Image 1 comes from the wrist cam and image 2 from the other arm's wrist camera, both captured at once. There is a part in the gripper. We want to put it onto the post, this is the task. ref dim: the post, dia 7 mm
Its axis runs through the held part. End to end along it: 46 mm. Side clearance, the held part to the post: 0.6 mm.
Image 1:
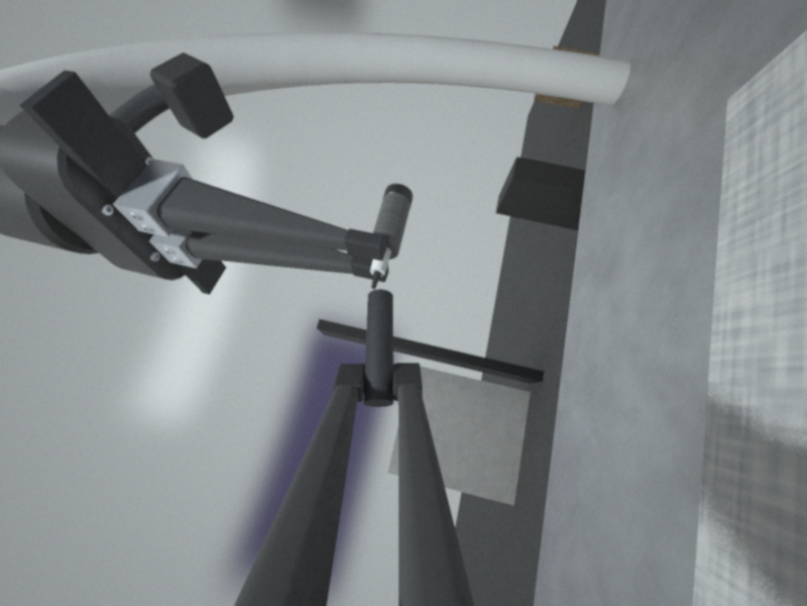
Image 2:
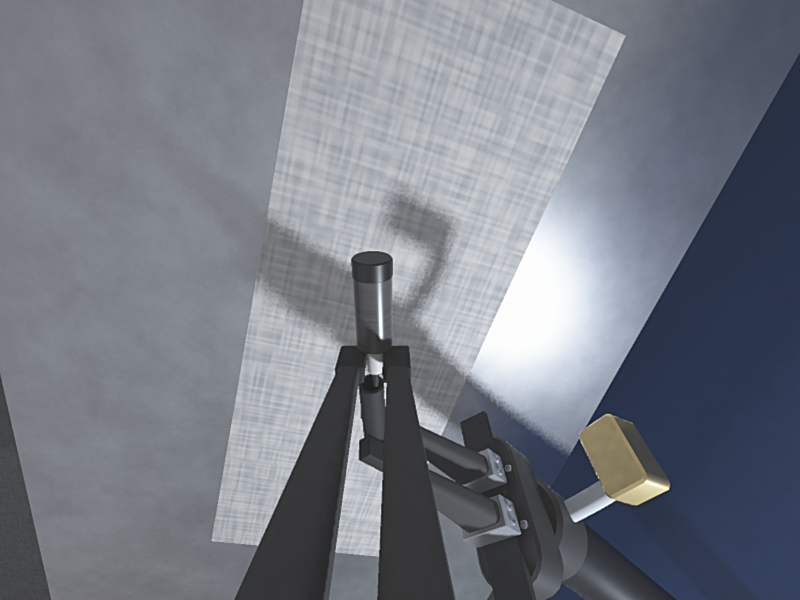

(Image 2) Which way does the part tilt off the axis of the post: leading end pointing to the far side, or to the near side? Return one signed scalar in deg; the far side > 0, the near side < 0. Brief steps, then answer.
Leading end at (371,383)
30 mm back along its center line: (374,423)
If it were straight, that would be at (373,434)
The difference has a component of 10.0 px to the far side
At about 1.61 px/mm, that's 10.0 / 1.61 = 6.2 mm
Its tail end leans asin(6.2 / 30) = 12° that way, so its leading end points to the near side
=> -12
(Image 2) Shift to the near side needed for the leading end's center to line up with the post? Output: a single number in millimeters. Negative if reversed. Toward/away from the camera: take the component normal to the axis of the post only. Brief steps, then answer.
Image 2: leading end at (371,383), post at (375,385)
Image 1: leading end at (380,295), post at (373,287)
Let g be the gap along the axis, d the offset away from image 2's camera, and s the offset to the right in image 2
s ≈ -2.0 mm
In image 2 it looks -0.8 mm out along the axis: 0.77 g - 0.64 d - 0.01 s = -0.8
In image 1 it looks 3.8 mm across the axis (right is positive): 0.99 d - 0.16 s = 3.8
Solving: g = 1.9 mm, d = 3.5 mm
=> +3.5
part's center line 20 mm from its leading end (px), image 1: (379,338)
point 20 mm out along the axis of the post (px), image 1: (362,329)
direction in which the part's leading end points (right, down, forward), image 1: [-0.02, -0.87, 0.50]
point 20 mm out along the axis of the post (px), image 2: (377,420)
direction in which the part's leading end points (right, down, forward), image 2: [0.00, -0.78, -0.62]
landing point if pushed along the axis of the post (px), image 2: (371,379)
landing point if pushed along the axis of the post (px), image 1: (381,291)
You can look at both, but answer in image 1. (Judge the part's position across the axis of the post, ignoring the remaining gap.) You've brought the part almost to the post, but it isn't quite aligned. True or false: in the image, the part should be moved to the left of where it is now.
True
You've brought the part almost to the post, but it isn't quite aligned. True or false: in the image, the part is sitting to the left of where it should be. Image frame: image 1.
False
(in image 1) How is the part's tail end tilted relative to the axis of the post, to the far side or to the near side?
near side
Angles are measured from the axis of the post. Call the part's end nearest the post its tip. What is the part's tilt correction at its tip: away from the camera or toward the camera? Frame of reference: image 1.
The tip needs 3° toward the camera.
